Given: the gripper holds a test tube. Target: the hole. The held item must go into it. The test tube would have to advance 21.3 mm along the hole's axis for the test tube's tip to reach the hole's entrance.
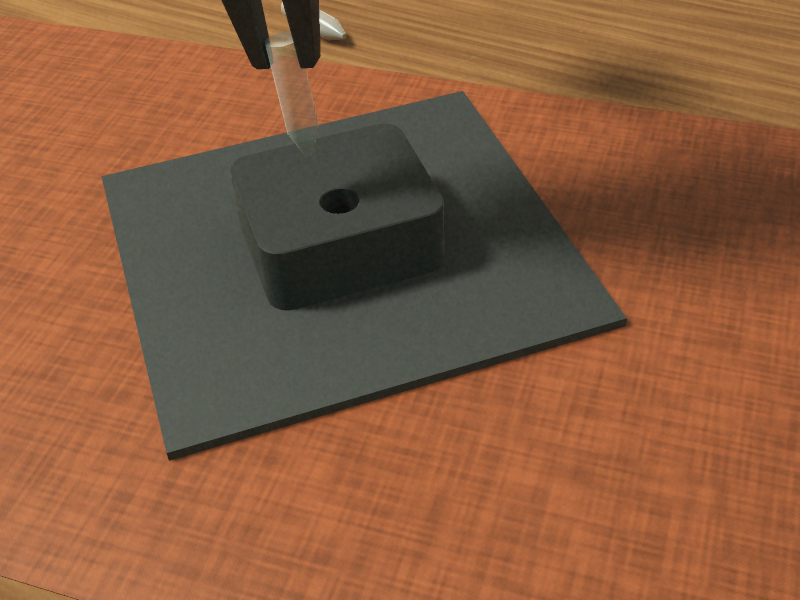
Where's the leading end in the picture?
(309, 154)
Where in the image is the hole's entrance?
(339, 200)
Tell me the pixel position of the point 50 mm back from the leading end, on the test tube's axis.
(283, 45)
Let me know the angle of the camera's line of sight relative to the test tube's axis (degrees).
60°
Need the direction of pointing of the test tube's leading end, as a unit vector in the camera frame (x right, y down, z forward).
[0.15, 0.77, 0.62]
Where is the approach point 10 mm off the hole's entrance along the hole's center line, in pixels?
(337, 182)
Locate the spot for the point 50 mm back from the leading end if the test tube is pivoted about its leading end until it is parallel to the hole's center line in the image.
(295, 50)
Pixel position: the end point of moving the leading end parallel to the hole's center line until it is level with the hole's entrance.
(314, 194)
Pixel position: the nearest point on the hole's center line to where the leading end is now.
(335, 160)
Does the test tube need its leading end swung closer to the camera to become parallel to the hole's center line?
no
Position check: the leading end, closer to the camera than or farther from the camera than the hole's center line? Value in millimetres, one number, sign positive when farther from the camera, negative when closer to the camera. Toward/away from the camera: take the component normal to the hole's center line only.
+6
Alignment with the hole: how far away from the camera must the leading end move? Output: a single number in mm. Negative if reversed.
-6
